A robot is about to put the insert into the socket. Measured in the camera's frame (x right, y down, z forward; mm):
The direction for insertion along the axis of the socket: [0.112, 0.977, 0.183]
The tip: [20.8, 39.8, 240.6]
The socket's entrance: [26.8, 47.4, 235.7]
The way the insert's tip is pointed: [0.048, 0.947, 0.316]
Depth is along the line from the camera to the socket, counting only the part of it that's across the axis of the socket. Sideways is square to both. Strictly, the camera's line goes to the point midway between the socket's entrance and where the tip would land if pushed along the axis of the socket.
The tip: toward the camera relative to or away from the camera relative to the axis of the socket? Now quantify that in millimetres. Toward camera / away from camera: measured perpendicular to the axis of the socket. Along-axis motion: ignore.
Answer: away, 5.8 mm

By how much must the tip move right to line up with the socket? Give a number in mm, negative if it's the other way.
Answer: +5.6

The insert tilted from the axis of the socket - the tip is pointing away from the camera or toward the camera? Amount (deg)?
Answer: away, 8 degrees

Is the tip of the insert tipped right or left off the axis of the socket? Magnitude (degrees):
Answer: left, 4 degrees
